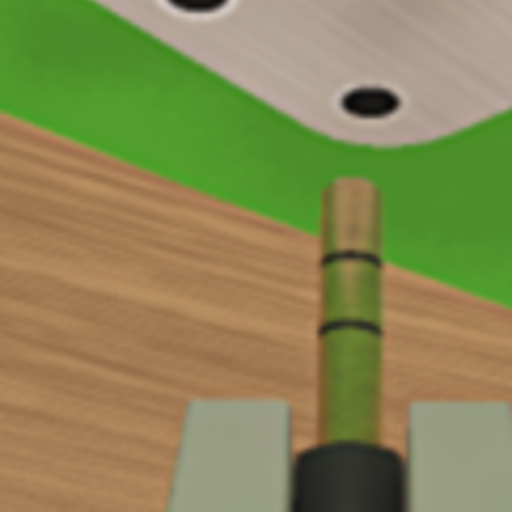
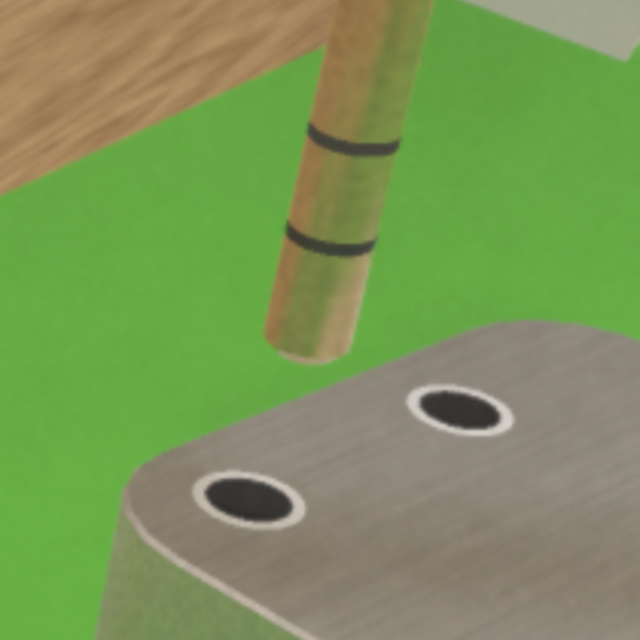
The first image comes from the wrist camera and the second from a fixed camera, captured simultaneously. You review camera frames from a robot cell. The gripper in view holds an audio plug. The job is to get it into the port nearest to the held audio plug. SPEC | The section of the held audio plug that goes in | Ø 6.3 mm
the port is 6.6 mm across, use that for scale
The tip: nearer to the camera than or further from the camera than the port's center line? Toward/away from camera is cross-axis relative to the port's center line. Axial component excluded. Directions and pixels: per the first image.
nearer

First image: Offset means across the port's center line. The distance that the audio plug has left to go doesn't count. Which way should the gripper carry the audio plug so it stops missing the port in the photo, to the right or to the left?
It should carry it to the right.

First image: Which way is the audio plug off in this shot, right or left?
It's off to the left.

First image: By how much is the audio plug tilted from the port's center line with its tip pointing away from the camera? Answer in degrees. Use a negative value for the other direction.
0
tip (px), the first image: [351, 187]
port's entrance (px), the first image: [370, 102]
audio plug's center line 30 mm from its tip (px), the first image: [349, 460]
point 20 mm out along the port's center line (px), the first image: [370, 267]
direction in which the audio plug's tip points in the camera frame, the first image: [0.01, -0.79, 0.61]
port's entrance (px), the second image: [248, 500]
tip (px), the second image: [303, 350]
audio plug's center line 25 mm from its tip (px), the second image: [379, 21]
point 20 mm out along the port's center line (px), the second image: [304, 256]
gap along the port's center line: 12 mm
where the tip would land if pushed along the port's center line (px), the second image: [271, 489]
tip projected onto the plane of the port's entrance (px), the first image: [352, 92]
